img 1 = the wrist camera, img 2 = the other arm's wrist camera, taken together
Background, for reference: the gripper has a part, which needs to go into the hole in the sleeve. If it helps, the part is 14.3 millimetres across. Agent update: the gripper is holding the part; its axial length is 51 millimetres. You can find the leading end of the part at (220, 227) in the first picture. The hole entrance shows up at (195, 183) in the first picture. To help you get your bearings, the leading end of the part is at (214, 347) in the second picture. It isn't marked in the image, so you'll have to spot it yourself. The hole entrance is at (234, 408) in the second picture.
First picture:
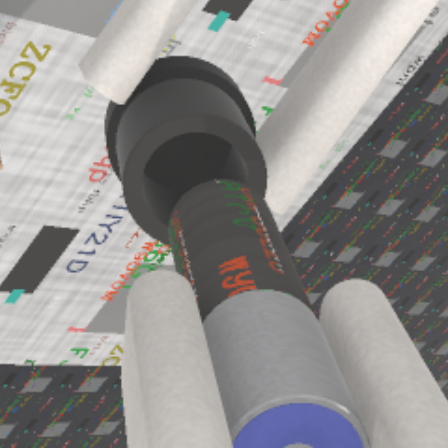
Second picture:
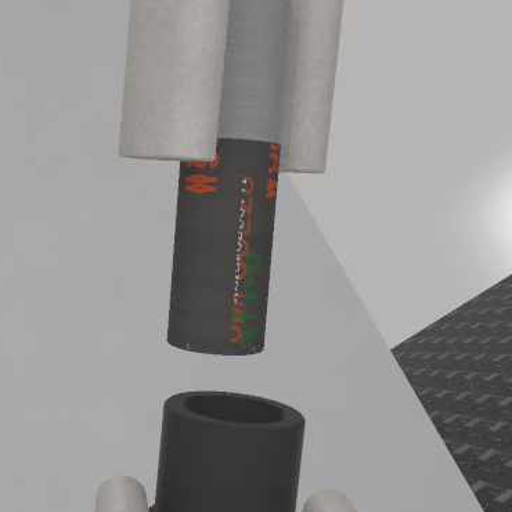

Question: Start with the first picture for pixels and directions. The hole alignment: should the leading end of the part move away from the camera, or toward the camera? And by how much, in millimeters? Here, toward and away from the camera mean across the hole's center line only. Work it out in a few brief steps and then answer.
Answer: The first picture: tip at (220, 227), hole at (195, 183)
The second picture: tip at (214, 347), hole at (234, 408)
Let g be the gap along the axis, d the offset away from the first picture's camera, and s the offset to the right in the first picture
s ≈ 1.4 mm
In the first picture it looks 6.6 mm out along the axis: 0.39 g + 0.92 d - 0.01 s = 6.6
In the second picture it looks 8.6 mm out along the axis: 0.97 g + 0.1 d - 0.23 s = 8.6
Solving: g = 8.8 mm, d = 3.4 mm
So: toward, 3.4 mm
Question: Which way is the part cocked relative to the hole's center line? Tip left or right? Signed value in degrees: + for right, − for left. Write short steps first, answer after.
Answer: Tip at (220, 227)
30 mm back along its center line: (258, 347)
If it were straight, that would be at (259, 341)
The difference has a component of 2.3 px left
At about 9.11 px/mm, that's 2.3 / 9.11 = 0.3 mm
Its tail end leans asin(0.3 / 30) = 1° that way, so its tip points right
So: 1
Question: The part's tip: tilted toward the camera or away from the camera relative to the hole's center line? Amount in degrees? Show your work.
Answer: If it were straight, the part would be seen about 25° from end-on
It's seen about 27° from end-on
Its tail end leans 27 - 25 = 2° away from the camera, so its tip points toward the camera
So: toward, 2°
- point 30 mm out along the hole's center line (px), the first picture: (226, 280)
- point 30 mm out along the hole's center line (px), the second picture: (254, 206)
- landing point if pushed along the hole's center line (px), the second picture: (209, 405)
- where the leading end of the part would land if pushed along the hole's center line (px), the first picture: (211, 201)
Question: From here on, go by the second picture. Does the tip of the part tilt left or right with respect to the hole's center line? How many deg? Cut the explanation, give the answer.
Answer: right, 1°
